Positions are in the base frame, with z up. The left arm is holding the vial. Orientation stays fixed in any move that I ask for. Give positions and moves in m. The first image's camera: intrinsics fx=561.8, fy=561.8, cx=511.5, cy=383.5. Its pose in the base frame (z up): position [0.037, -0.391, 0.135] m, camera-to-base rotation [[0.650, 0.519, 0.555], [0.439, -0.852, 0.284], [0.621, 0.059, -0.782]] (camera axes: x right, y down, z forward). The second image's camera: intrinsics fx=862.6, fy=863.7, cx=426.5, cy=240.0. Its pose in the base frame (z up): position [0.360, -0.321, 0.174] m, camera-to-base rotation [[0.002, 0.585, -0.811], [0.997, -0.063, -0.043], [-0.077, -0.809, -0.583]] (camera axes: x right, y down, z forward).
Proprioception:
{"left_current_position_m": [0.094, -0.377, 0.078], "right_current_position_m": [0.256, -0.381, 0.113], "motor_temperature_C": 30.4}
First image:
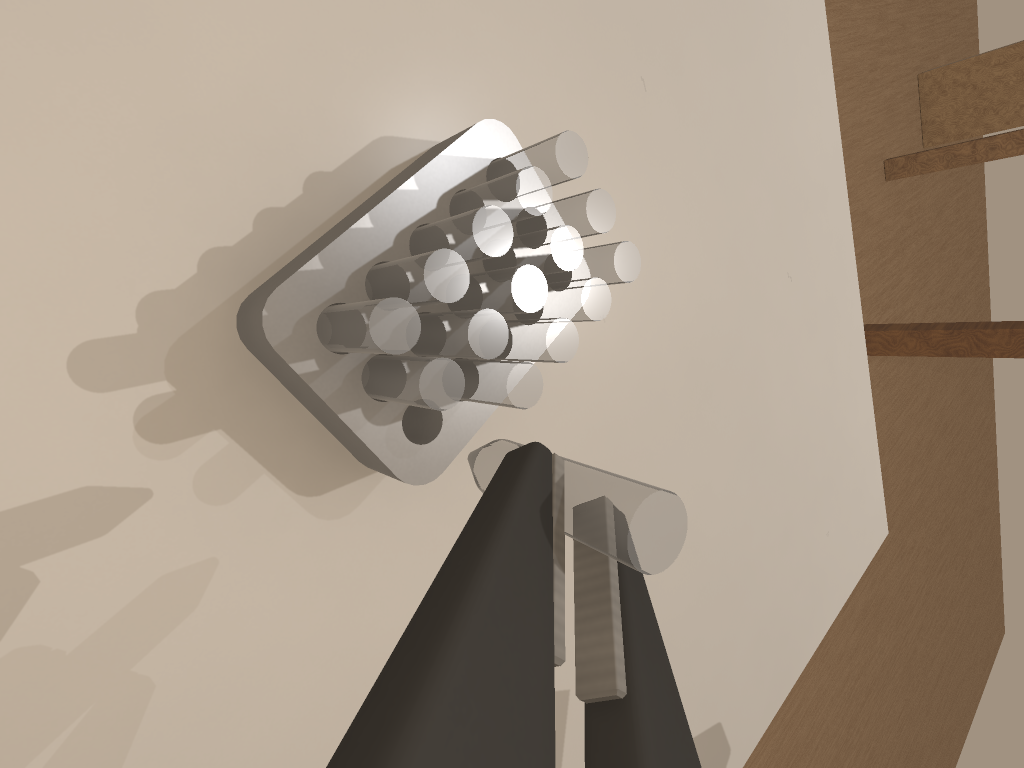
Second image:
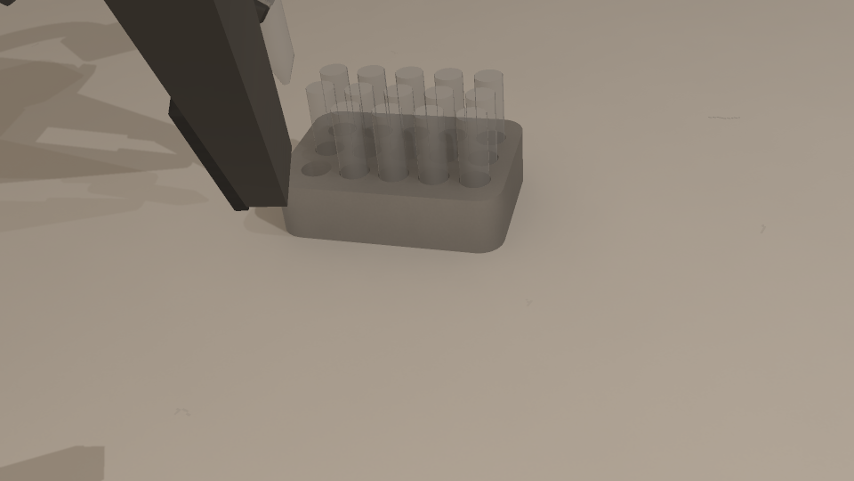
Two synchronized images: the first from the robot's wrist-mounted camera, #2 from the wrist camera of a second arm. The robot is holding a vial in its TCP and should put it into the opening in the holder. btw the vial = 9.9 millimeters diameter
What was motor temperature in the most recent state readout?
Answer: 30.4 C

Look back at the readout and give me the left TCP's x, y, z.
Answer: [0.094, -0.377, 0.078]

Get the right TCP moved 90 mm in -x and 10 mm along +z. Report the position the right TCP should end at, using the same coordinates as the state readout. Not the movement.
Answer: [0.166, -0.381, 0.123]
